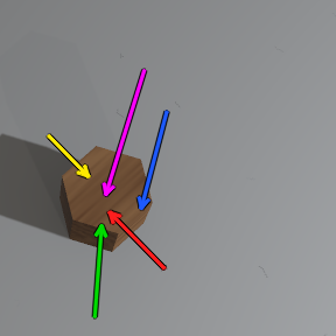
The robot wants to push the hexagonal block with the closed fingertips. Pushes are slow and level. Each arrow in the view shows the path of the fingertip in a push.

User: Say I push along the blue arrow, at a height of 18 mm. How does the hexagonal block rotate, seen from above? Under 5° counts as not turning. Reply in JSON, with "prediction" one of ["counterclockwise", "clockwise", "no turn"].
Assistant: {"prediction": "clockwise"}
